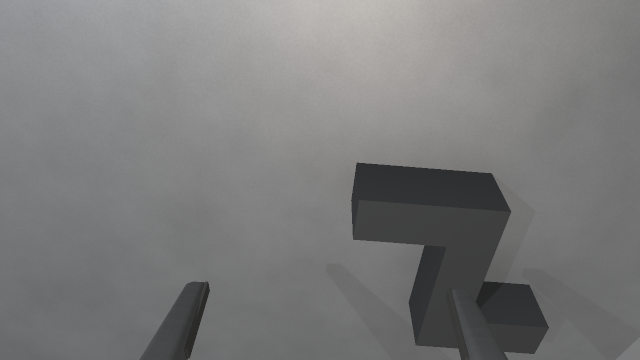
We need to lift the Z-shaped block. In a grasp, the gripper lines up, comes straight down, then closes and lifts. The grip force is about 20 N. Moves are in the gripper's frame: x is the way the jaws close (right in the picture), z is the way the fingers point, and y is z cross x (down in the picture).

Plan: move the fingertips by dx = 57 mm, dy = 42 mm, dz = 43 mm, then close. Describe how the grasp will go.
It's held firmly, and lifts cleanly.
